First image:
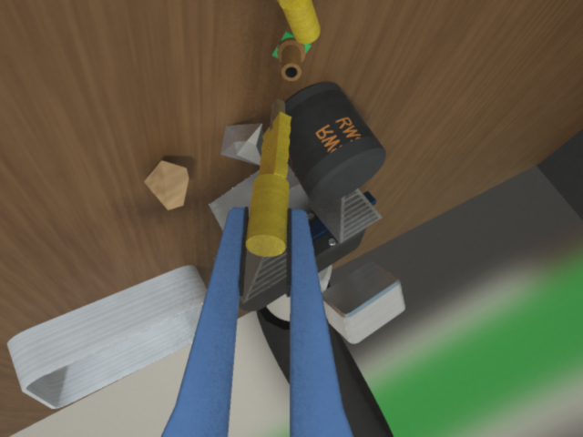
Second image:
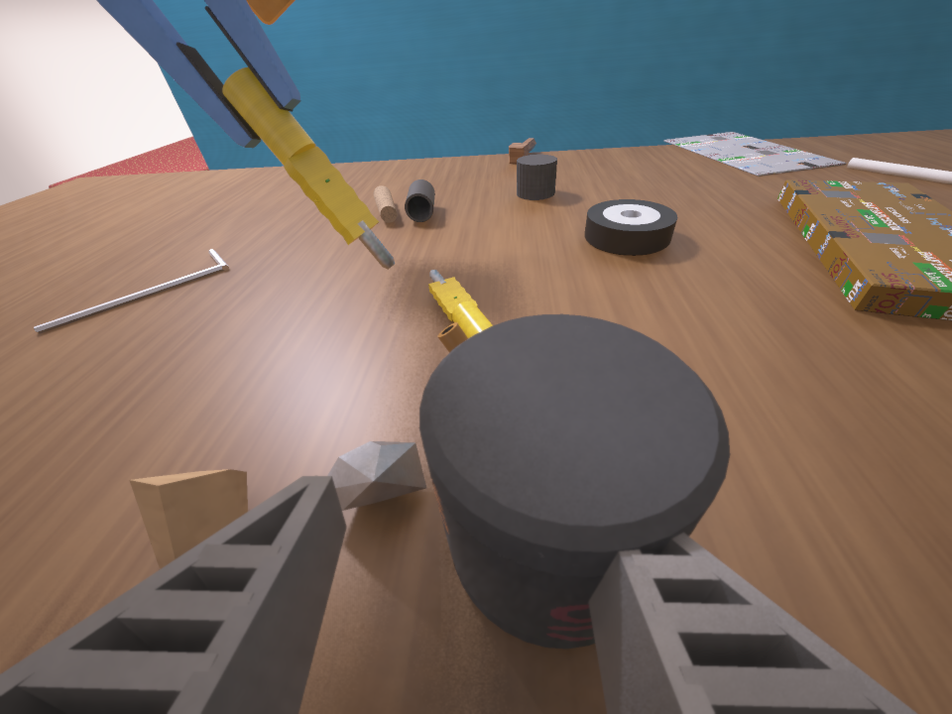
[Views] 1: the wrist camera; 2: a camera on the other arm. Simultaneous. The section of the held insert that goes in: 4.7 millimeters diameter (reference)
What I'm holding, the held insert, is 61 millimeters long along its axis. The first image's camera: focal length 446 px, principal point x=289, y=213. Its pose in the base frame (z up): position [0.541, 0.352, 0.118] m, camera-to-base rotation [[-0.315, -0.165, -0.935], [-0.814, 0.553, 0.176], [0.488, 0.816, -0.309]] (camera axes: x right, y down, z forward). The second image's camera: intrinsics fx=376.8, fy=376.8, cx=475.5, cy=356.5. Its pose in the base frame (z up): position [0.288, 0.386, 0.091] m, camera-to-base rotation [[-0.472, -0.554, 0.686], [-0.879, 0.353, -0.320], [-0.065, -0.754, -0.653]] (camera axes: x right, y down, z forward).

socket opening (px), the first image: x=291, y=72
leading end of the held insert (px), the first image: x=279, y=102
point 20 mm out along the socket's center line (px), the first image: x=291, y=103
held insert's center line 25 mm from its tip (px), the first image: x=274, y=152
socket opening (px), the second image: x=447, y=329
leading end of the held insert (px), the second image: x=391, y=266
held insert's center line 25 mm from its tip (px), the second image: x=336, y=199
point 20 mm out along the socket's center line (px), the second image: x=410, y=279
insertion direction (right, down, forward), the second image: [0.55, 0.77, 0.32]
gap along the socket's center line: 26.4 mm
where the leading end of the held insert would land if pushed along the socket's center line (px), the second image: x=439, y=331
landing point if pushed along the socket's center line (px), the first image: x=280, y=61
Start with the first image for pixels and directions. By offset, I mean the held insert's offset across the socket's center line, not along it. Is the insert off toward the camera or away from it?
toward
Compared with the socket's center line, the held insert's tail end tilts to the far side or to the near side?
far side
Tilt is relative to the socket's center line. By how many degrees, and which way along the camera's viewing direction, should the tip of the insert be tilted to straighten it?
2° away from the camera
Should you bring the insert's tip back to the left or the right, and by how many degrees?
The left, 2°
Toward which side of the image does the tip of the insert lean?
Right
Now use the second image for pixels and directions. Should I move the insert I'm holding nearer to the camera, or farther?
I should move it nearer.
